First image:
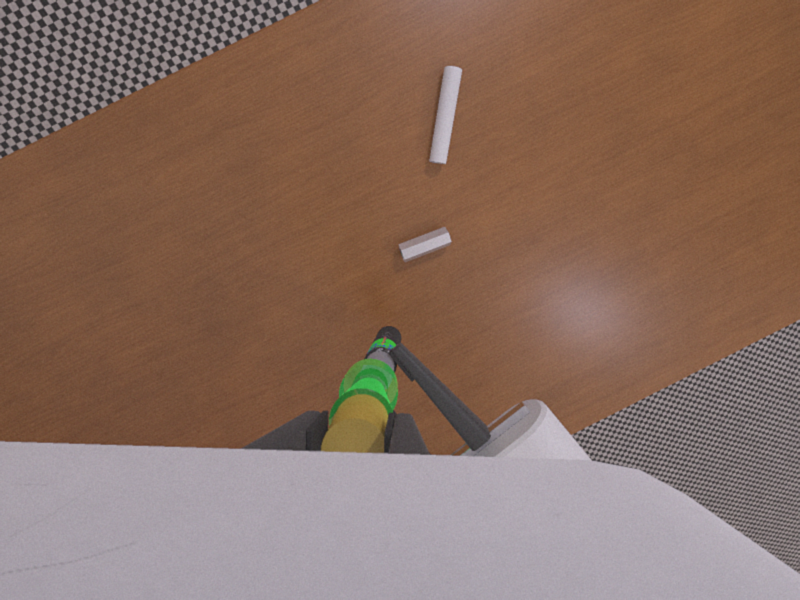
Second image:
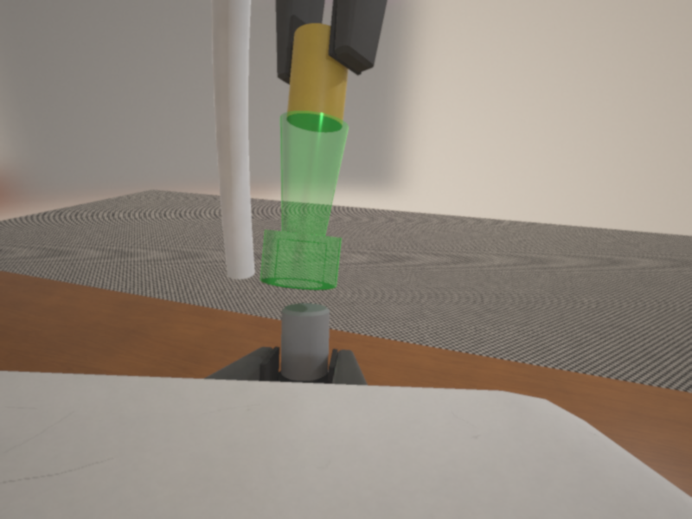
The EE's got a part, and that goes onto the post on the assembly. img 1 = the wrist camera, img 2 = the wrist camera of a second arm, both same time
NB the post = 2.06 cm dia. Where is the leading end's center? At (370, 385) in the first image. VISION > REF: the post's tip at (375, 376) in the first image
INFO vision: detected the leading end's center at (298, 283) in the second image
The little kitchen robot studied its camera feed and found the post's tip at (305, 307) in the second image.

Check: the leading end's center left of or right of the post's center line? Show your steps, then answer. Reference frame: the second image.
Leading end at (298, 283), post at (305, 307)
Gap along the axis ≈ 10.5 mm
Pushed straight on, it lands at (298, 307)
Its miss has a component of 7.8 px left
Scale that way ≈ 2.33 px/mm
Offset = 7.8 / 2.33 = 3.3 mm
So: left
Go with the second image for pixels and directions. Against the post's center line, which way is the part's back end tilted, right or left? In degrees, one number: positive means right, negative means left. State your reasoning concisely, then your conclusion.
Leading end at (298, 283)
50 mm back along its center line: (310, 165)
If it were straight, that would be at (300, 164)
The difference has a component of 9.5 px right
At about 2.41 px/mm, that's 9.5 / 2.41 = 3.9 mm
Its back end leans asin(3.9 / 50) = 4° that way, so its leading end points left
So: 4
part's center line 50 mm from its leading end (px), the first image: (364, 409)
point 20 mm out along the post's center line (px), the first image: (372, 386)
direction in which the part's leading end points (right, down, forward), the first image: [-0.02, -0.02, 1.00]
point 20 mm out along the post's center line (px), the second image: (306, 261)
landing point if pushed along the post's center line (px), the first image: (372, 380)
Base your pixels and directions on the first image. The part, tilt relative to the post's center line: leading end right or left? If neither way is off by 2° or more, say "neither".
neither
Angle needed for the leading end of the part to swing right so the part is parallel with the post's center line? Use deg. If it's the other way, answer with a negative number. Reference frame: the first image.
1
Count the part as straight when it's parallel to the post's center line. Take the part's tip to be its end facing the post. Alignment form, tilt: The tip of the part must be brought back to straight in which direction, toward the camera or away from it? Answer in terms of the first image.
The tip must be brought back 4° toward the camera.
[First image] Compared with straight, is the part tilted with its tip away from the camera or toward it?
It's tilted with its tip away from the camera.
